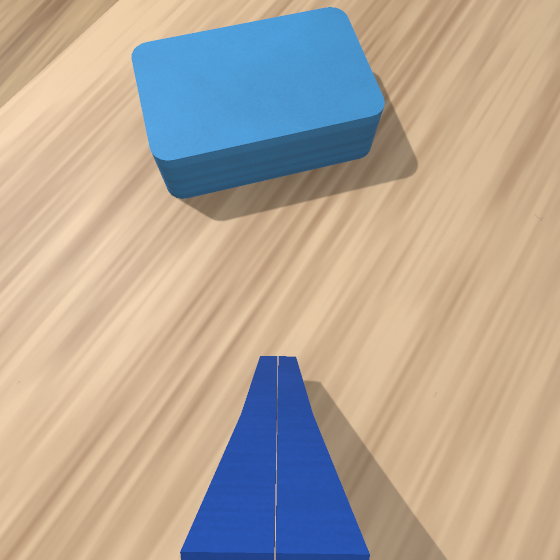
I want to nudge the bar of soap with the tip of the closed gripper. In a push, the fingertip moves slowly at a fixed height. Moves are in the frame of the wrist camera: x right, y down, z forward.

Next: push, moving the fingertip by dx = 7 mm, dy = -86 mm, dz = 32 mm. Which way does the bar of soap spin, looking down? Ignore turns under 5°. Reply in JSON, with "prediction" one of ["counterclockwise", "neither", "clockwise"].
{"prediction": "counterclockwise"}
